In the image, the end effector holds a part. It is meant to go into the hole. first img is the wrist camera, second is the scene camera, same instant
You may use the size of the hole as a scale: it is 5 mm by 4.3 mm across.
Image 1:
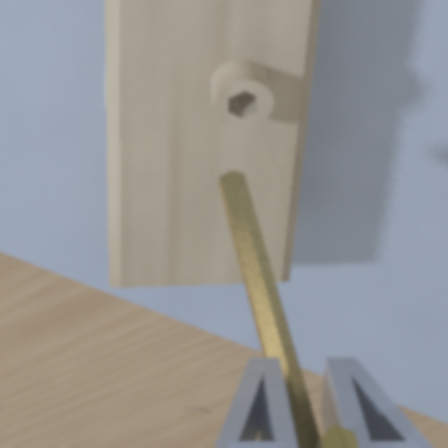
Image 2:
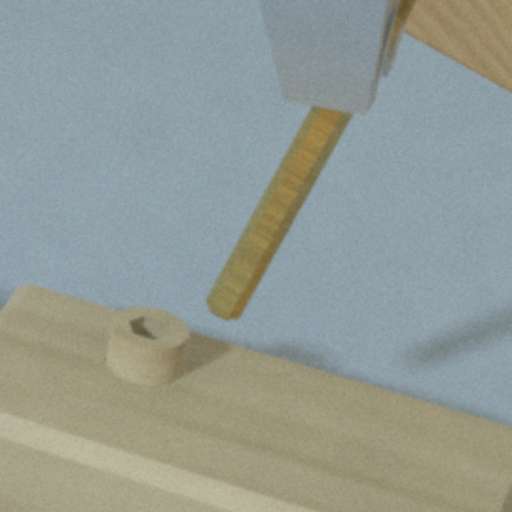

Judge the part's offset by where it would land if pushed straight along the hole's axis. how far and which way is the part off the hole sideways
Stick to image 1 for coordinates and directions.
3.8 mm left
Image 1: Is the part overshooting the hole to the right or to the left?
left
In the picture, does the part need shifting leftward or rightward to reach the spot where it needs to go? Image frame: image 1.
It needs shifting rightward.
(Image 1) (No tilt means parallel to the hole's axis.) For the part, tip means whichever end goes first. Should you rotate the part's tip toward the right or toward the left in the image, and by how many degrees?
Toward the right, 4°
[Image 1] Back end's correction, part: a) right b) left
b
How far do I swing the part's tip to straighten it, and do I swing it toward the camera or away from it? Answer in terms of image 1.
16°, away from the camera
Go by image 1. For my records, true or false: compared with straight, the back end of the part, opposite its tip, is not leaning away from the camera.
False
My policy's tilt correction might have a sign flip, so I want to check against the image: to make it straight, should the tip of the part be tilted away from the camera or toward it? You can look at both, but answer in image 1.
The tip should be tilted away from the camera.
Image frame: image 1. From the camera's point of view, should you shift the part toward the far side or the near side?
The near side
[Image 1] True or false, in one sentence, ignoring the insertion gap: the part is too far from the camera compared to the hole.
True, it is too far from the camera.
